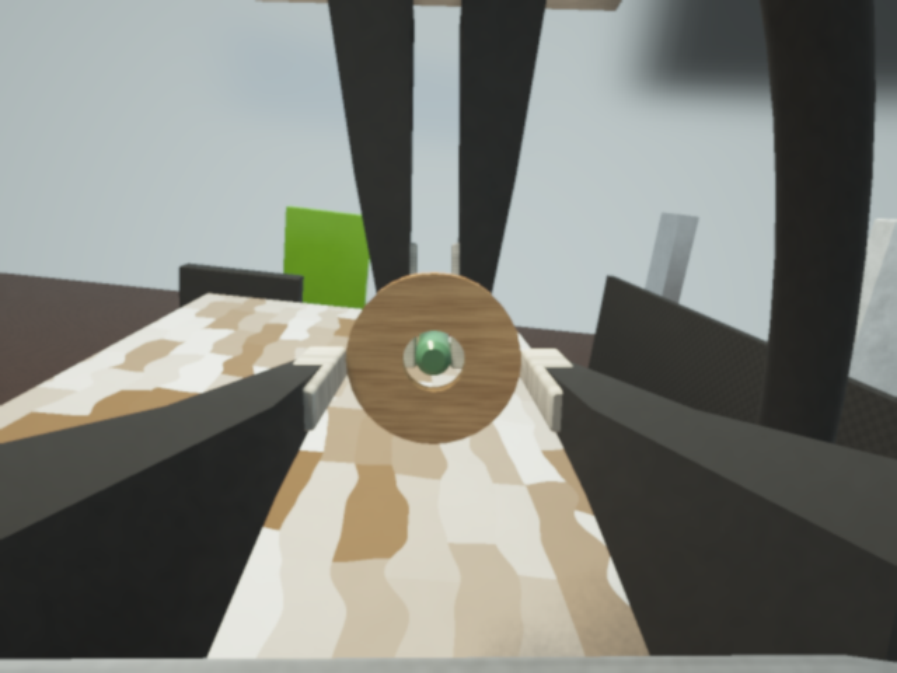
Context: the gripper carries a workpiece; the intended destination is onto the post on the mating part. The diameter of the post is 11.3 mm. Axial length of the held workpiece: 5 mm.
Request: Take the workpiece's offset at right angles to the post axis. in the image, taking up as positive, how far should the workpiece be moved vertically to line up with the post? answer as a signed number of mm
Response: -3.8 mm
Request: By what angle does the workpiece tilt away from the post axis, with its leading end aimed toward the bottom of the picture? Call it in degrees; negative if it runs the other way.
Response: 0
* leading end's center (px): (434, 357)
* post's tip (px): (433, 360)
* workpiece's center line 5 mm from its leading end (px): (433, 361)
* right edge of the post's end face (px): (445, 360)
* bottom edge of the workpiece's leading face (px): (434, 437)
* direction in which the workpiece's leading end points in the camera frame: [-0.02, -0.20, 0.98]
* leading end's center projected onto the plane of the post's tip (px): (434, 348)
